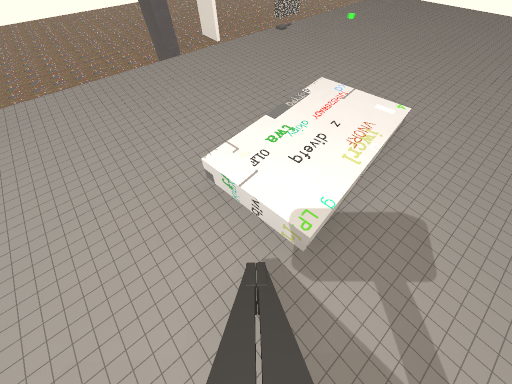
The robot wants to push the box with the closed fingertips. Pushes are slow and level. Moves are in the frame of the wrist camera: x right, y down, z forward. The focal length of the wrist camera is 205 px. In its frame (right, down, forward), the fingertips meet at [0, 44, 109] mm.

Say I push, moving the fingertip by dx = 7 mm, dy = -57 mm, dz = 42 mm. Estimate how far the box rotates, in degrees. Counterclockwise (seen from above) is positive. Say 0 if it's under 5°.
-8

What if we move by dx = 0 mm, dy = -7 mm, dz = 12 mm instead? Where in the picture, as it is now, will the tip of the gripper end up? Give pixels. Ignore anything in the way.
[256, 256]

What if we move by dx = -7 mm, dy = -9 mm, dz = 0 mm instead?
[243, 258]

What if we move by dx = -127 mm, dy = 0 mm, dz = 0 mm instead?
[15, 275]

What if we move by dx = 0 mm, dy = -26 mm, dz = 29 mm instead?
[256, 219]
